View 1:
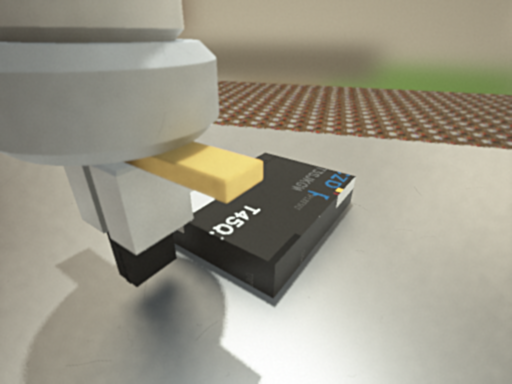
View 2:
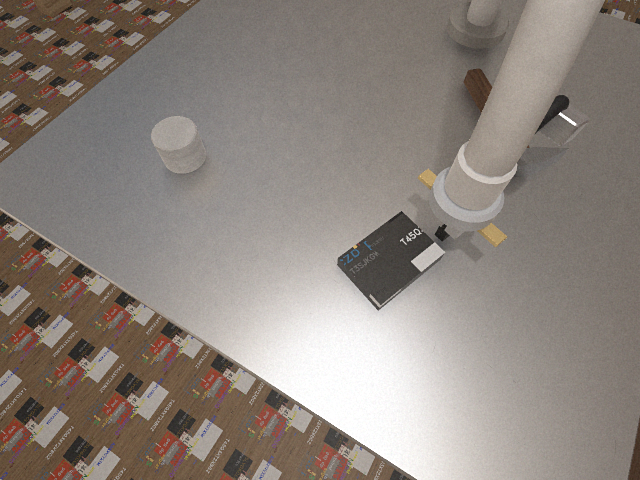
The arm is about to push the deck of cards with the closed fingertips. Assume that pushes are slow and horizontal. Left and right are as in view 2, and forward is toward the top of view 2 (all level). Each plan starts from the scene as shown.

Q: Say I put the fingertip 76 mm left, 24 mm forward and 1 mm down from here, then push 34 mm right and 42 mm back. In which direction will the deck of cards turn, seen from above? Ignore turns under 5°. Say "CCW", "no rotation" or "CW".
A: CW

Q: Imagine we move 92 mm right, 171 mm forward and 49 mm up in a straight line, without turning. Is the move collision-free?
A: Yes.

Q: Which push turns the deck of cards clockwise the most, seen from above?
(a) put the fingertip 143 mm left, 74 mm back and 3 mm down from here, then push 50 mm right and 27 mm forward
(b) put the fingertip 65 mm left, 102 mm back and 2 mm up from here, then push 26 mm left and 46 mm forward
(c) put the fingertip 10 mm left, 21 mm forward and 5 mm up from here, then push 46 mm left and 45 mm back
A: (b)

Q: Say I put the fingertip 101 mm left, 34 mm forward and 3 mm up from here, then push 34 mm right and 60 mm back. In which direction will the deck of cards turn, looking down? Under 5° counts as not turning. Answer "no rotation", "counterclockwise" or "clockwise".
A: no rotation

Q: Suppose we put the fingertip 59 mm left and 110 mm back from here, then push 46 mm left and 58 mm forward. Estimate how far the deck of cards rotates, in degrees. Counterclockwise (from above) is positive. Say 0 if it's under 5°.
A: -42

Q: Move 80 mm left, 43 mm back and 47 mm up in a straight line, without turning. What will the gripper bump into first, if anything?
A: The deck of cards

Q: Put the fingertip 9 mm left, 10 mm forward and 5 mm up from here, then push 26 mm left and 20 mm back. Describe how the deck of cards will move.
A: It slides along with almost no turn.

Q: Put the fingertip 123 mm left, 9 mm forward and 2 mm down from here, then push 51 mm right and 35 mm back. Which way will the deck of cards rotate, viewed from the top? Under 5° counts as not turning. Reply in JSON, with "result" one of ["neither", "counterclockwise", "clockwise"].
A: {"result": "neither"}

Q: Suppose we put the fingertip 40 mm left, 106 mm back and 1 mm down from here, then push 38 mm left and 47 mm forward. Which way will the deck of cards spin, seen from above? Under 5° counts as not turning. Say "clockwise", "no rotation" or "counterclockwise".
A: clockwise

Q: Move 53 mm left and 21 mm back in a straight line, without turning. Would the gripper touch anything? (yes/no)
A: yes
